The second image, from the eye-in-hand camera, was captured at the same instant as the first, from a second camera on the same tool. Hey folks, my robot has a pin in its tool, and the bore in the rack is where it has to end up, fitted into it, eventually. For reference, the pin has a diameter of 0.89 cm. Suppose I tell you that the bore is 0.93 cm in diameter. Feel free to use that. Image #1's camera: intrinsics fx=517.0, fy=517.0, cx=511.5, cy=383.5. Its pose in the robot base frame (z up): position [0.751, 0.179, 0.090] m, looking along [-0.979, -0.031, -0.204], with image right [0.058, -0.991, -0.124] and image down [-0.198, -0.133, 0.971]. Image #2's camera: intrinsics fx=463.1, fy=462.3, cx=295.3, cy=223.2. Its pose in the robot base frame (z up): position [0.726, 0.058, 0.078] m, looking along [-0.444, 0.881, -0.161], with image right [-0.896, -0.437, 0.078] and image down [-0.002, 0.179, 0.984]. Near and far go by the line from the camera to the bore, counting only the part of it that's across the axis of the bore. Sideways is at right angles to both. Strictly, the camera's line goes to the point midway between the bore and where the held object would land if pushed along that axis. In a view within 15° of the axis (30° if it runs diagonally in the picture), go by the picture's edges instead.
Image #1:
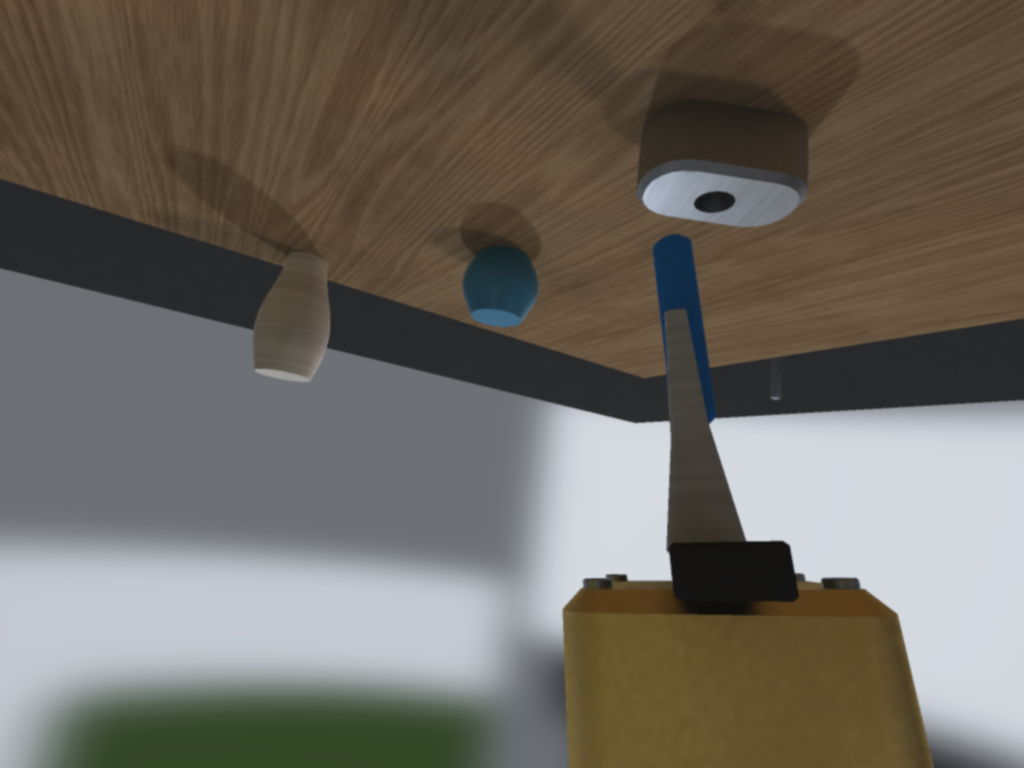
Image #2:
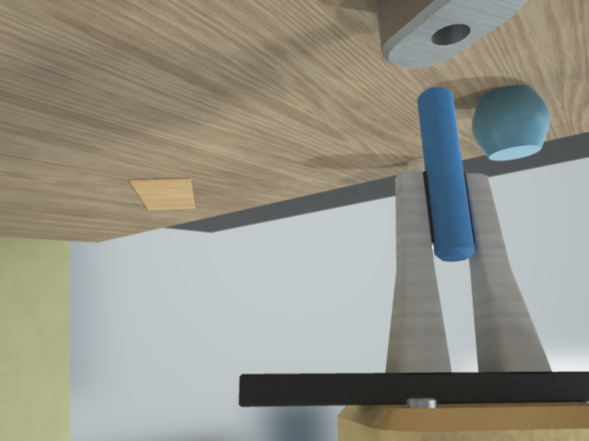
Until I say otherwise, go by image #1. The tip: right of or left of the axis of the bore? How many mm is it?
Left, 9 mm
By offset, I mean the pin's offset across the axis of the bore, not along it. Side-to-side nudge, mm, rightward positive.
9 mm
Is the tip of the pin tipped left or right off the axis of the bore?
Left
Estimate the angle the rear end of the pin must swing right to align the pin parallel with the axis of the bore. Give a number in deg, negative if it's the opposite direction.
-9.5
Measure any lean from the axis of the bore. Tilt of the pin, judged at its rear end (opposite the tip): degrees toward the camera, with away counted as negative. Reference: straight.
4.8°
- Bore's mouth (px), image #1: [714, 202]
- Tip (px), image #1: [671, 241]
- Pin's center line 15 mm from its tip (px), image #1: [678, 298]
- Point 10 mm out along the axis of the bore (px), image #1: [712, 240]
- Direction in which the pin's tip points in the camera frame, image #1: [-0.01, -0.94, 0.33]
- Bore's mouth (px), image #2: [450, 35]
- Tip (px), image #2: [434, 93]
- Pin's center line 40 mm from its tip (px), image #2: [452, 240]
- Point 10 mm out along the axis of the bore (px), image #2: [456, 72]
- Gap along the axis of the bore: 11 mm
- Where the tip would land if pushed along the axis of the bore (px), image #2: [428, 54]
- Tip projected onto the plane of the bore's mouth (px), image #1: [673, 199]
